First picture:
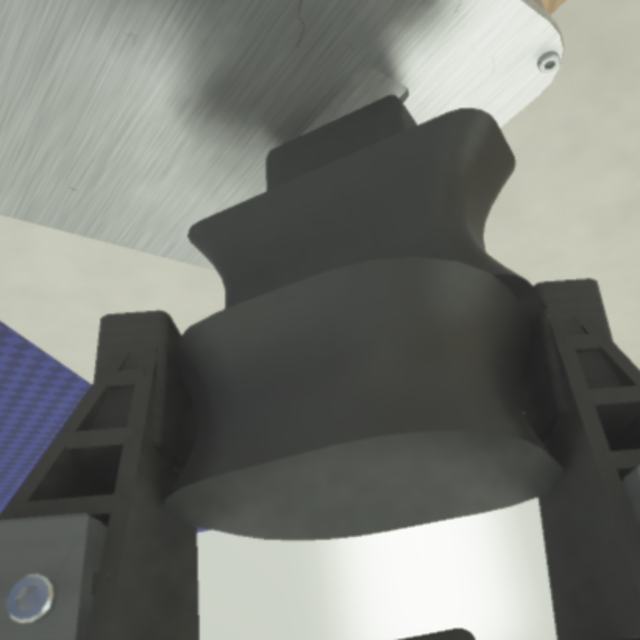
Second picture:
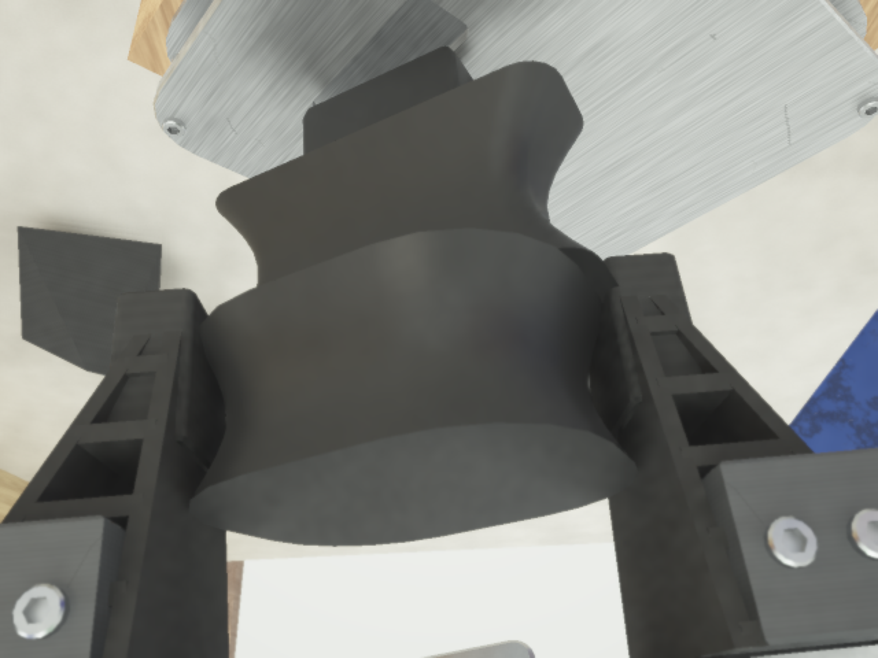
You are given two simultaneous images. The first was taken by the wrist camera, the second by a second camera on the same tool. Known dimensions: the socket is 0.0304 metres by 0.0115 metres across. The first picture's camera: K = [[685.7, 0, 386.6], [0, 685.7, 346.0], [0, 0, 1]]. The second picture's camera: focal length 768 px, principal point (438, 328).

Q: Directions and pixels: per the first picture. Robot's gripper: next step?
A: Swing the grasped piece's back end 4° right, pivoting on its tip. Twist it 23° counterclockwise, as seen from its back end. Shift the grasped piece 2.0 mm farther from the camera. Then push it straight in.
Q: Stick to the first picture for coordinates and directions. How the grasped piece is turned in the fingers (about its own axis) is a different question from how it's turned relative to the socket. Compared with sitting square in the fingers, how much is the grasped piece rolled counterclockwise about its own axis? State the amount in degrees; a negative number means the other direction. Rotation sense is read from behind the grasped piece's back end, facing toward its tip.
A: 27
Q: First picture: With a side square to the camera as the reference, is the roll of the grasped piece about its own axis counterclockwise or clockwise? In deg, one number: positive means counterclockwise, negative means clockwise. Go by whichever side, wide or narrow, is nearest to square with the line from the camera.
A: 27
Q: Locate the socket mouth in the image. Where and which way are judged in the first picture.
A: (338, 133)
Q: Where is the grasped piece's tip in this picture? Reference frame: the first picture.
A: (340, 138)
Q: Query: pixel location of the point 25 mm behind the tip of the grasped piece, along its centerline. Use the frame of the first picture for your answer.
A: (349, 251)
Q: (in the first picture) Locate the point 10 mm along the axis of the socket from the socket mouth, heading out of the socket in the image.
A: (345, 175)
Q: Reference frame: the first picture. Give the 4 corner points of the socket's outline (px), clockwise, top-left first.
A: (364, 63), (415, 91), (317, 189), (269, 171)
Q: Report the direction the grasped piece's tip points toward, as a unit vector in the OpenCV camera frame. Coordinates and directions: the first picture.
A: [-0.09, -0.89, 0.45]
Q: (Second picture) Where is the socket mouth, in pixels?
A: (386, 71)
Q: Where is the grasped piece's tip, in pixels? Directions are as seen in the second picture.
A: (386, 95)
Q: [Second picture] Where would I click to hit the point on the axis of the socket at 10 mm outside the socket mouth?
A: (385, 118)
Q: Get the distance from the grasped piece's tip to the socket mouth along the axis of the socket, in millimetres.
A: 3.1
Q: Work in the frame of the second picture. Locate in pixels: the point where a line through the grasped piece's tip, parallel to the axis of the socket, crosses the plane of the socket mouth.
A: (386, 81)
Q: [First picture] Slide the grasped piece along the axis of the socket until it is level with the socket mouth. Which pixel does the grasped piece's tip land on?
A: (338, 125)
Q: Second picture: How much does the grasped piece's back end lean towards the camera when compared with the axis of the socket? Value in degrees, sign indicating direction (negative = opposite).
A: -1
